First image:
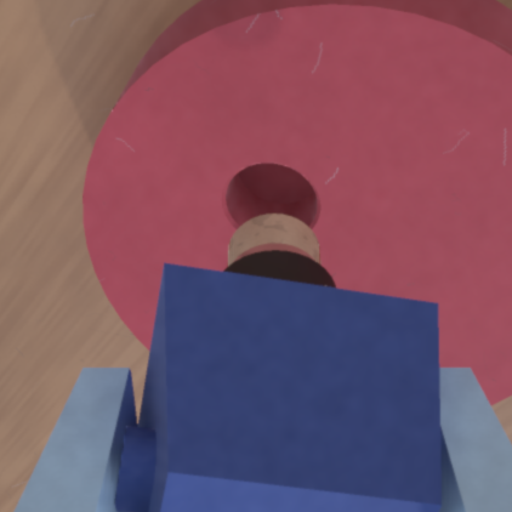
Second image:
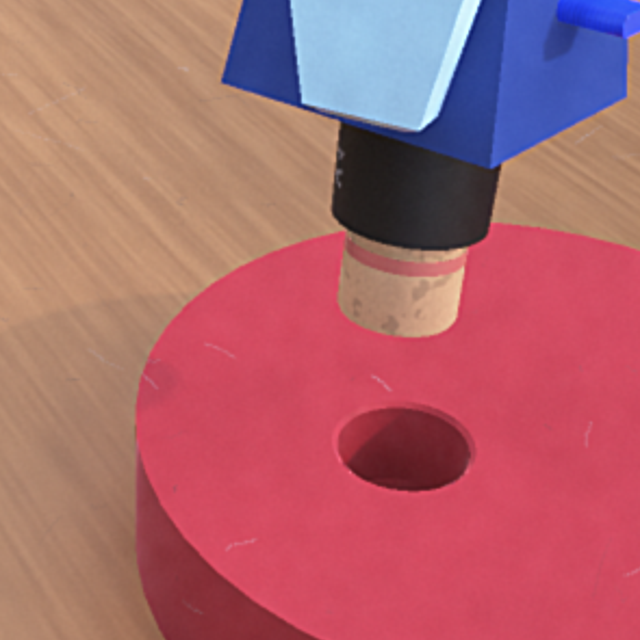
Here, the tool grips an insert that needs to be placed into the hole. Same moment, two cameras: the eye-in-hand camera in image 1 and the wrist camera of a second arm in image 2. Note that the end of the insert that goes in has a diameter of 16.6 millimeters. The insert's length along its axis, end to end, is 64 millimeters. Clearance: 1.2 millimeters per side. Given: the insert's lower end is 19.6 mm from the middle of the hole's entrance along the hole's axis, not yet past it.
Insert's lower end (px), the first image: (273, 248)
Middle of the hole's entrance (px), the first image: (270, 204)
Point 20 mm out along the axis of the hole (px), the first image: (256, 265)
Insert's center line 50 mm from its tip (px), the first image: (278, 472)
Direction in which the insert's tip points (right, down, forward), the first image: [0.00, -0.60, 0.80]
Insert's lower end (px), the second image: (396, 310)
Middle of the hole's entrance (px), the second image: (403, 444)
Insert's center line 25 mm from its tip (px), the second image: (421, 142)
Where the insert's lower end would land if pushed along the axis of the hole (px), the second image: (385, 423)
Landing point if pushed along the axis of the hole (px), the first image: (287, 189)
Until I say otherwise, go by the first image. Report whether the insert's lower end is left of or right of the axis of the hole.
Right
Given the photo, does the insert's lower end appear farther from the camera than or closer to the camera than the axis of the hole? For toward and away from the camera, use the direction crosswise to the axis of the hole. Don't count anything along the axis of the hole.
Closer
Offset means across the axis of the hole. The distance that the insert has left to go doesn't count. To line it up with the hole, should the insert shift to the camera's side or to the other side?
the other side
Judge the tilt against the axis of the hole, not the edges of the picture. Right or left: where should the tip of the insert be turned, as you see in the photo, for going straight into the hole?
right
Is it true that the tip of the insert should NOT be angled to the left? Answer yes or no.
yes
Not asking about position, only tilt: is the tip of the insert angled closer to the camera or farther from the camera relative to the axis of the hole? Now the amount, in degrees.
Farther, 1 degree
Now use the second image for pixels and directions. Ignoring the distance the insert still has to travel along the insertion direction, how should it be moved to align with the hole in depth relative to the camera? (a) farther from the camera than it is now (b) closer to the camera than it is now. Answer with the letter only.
b
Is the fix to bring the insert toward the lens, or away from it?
Toward the lens, 4.3 mm.
